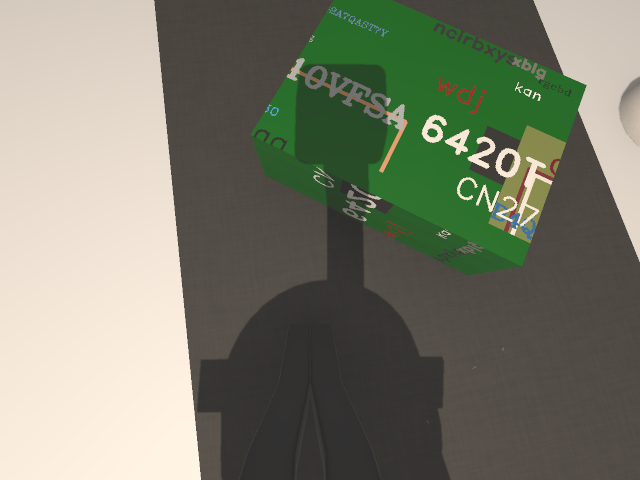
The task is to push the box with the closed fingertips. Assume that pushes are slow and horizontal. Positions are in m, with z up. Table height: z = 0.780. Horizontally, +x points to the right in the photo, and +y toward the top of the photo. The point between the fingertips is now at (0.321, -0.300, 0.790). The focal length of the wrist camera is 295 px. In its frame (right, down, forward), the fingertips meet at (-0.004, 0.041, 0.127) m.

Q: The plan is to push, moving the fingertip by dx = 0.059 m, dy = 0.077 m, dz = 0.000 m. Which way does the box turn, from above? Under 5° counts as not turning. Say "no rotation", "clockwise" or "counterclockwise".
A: counterclockwise
